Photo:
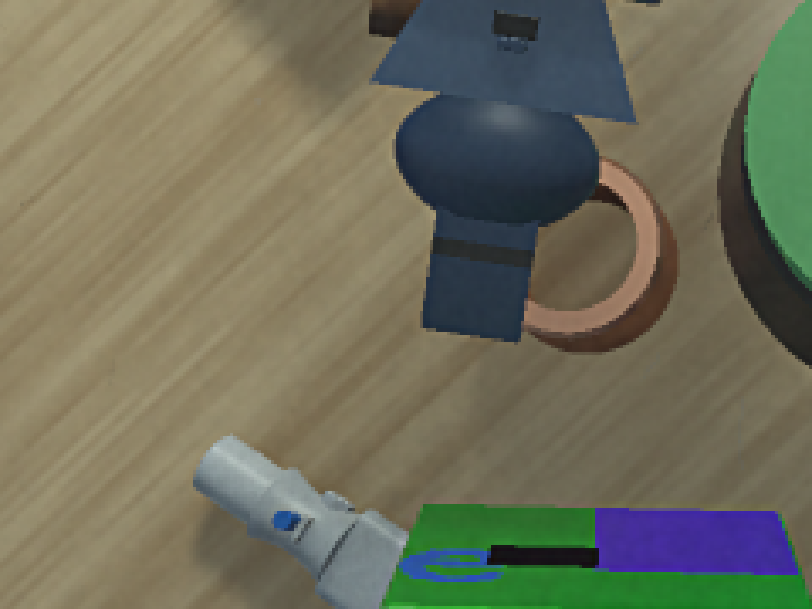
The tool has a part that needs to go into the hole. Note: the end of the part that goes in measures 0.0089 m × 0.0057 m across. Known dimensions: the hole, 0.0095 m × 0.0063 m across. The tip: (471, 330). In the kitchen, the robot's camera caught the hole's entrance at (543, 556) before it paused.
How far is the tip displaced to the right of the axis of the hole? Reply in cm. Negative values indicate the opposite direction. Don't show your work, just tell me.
-0.7

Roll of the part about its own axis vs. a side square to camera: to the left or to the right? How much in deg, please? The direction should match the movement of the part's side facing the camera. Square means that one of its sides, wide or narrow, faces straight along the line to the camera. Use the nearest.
Left, 1°

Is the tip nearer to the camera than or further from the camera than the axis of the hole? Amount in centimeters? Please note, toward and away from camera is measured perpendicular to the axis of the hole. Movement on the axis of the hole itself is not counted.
Further, 0.8 cm

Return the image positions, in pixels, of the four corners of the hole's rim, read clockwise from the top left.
(490, 544), (598, 547), (597, 567), (485, 565)

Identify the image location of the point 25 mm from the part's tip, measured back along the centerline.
(513, 52)

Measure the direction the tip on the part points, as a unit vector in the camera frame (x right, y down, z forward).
[-0.16, 0.98, 0.14]

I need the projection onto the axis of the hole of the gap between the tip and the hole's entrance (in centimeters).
1.8 cm

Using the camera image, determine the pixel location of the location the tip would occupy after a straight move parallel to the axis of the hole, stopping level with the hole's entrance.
(468, 530)
